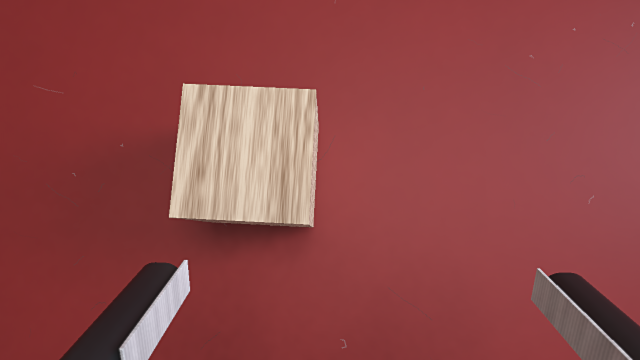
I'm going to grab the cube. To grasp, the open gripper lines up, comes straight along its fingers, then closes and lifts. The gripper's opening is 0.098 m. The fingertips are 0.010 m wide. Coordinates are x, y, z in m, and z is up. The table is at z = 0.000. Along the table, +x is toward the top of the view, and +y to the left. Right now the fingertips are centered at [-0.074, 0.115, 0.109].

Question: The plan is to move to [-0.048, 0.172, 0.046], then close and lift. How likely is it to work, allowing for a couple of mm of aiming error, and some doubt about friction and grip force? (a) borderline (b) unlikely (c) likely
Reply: c

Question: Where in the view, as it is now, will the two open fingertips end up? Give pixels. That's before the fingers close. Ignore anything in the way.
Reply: [116, 201] and [330, 206]

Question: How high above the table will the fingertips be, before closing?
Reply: 0.046 m
